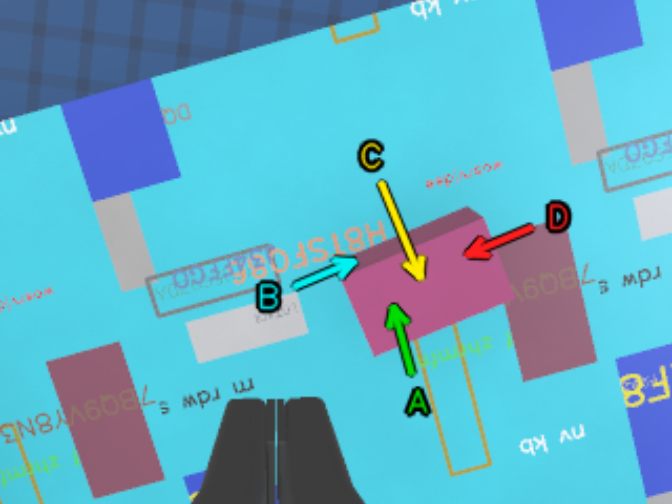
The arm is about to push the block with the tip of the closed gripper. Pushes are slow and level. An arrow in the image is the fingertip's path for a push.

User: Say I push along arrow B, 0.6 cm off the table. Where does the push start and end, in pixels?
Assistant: From (295, 286) to (353, 261)

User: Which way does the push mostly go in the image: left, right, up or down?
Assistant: right

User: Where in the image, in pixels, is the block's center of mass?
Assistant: (422, 279)

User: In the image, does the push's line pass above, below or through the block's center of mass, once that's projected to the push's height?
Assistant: Above it

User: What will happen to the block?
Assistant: It slides, and turns clockwise by about 15° (seen from above).
